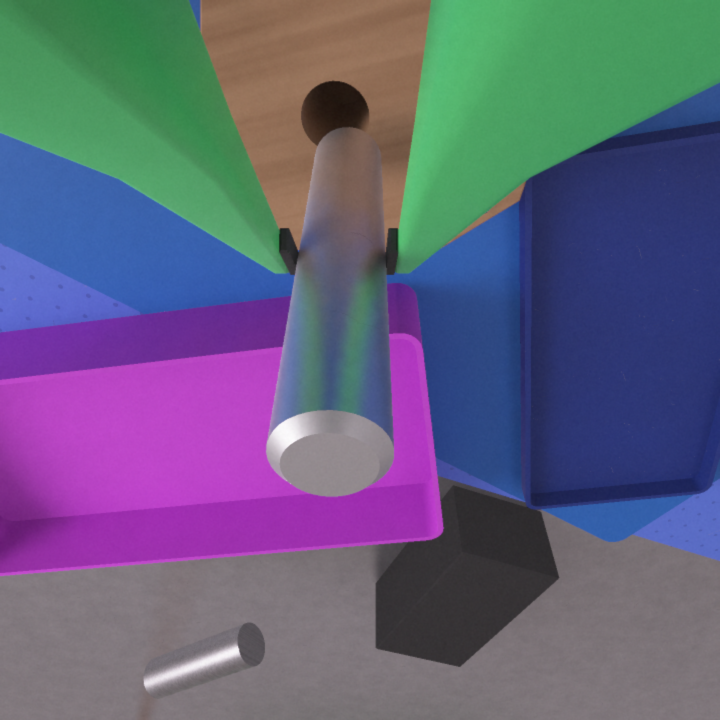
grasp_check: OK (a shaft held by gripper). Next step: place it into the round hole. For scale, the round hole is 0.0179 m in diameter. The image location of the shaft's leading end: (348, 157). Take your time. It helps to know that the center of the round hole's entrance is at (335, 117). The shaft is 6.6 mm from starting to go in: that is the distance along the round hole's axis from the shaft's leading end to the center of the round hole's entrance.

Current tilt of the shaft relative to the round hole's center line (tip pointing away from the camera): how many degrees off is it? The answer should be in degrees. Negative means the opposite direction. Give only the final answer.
-3
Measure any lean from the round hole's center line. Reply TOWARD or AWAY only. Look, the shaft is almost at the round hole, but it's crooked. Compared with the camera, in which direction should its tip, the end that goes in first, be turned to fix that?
AWAY
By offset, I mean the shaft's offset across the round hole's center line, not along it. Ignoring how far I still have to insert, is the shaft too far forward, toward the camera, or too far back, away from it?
It's too far back.
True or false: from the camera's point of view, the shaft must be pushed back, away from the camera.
False
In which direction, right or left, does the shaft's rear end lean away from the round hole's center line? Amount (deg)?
Right, 1°
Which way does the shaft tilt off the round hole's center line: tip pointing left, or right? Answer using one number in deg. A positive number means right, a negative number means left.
-1
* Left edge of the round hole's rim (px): (301, 112)
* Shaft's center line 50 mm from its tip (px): (342, 260)
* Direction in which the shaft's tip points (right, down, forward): [0.00, -0.65, 0.76]
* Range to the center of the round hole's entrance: 16.7 cm
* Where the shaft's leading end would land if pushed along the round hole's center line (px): (349, 149)
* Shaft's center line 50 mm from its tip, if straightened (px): (340, 247)
